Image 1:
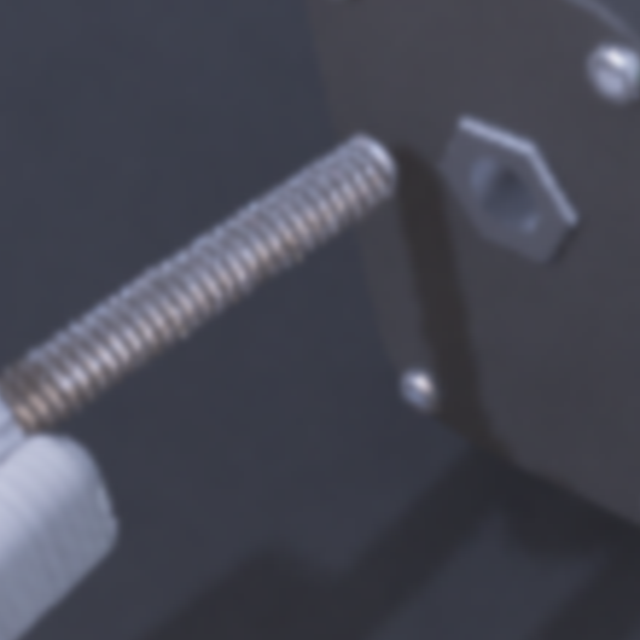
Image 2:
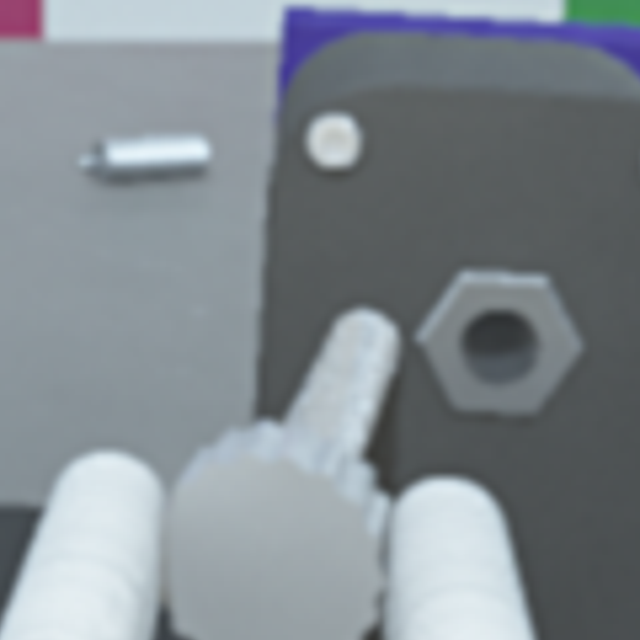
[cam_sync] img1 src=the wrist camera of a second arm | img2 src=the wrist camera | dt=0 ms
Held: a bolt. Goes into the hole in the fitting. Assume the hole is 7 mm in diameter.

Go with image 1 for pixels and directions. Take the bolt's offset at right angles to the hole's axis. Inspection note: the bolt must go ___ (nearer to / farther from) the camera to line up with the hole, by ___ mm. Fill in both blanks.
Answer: Nearer to, 8 mm

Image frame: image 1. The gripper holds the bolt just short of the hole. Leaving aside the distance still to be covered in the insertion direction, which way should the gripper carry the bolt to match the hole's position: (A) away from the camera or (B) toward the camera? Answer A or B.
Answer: B

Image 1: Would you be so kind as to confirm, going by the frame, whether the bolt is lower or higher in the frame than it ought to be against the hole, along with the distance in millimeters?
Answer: Higher, 9 mm

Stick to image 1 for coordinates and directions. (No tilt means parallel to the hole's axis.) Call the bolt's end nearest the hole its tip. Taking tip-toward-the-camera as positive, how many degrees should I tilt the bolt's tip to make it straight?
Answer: -6 degrees

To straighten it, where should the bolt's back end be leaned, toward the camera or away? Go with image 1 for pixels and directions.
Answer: It should be leaned toward the camera.

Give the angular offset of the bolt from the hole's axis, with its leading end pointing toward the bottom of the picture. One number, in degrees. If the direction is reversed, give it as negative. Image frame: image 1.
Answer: 7

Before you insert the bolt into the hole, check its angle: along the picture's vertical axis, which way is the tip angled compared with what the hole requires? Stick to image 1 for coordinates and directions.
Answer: Down
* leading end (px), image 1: (376, 165)
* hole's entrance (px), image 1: (504, 195)
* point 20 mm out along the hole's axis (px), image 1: (342, 342)
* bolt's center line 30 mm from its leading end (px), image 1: (87, 358)
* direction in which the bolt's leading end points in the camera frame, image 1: [0.66, -0.55, 0.51]
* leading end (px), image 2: (364, 344)
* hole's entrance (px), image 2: (499, 347)
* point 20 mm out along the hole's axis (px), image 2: (527, 432)
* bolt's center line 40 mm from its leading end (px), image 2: (281, 534)
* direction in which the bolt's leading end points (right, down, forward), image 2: [0.22, -0.14, 0.96]
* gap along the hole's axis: 3 mm
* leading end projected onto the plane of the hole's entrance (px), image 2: (364, 334)
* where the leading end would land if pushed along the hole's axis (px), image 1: (396, 148)

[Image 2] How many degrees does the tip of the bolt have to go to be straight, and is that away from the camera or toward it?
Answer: 3°, toward the camera
